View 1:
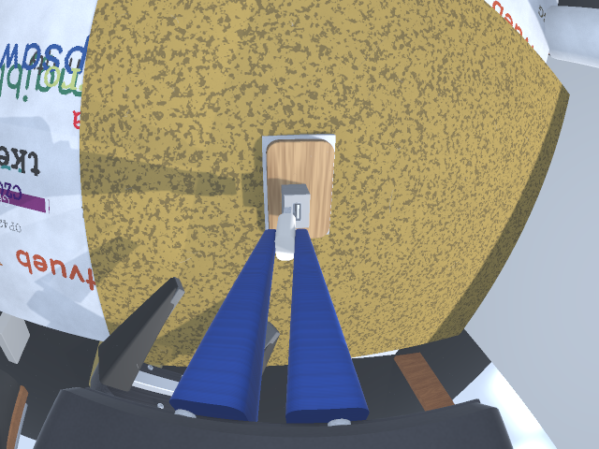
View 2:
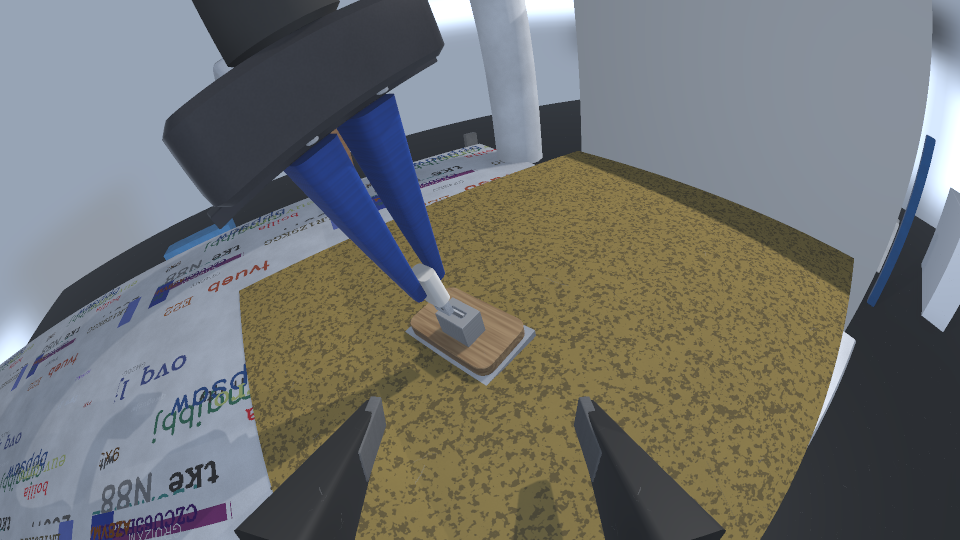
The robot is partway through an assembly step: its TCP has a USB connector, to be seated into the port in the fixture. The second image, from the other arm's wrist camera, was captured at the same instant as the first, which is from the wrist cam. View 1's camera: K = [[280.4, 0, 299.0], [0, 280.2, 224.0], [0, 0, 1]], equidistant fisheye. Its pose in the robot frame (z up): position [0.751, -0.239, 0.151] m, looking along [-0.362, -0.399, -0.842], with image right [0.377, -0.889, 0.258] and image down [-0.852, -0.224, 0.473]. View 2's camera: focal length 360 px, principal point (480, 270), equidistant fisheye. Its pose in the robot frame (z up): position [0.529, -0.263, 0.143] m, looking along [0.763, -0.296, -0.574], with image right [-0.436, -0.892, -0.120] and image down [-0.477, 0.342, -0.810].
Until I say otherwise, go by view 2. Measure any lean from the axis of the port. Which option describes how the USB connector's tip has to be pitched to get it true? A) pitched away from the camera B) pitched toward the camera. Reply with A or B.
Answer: B

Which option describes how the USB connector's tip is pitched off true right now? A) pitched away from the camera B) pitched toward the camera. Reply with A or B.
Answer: A

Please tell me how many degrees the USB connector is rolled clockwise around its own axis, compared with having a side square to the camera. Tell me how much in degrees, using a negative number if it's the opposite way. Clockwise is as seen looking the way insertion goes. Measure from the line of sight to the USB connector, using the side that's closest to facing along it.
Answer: -24

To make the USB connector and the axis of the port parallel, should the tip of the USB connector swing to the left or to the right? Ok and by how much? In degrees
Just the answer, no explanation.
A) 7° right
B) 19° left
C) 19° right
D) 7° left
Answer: D

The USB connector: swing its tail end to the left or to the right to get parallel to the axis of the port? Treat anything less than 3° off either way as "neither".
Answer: right

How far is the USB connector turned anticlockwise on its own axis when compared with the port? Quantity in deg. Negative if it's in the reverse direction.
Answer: 2

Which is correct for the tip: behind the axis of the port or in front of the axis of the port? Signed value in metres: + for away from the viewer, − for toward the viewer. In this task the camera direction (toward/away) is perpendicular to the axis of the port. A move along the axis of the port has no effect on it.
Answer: -0.0019
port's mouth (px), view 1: (296, 212)
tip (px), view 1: (288, 215)
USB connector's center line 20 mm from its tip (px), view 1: (286, 232)
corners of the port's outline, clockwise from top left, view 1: (293, 203), (300, 203), (300, 220), (293, 221)
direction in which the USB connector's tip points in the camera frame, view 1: [0.01, -0.49, 0.87]
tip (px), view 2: (445, 310)
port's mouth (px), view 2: (456, 312)
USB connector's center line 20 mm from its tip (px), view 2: (432, 290)
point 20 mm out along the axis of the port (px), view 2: (448, 289)
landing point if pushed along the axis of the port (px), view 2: (448, 317)
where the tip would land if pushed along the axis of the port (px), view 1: (287, 210)

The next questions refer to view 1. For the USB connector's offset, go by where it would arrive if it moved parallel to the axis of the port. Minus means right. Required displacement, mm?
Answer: -5.8 mm

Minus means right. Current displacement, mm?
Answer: 5.8 mm
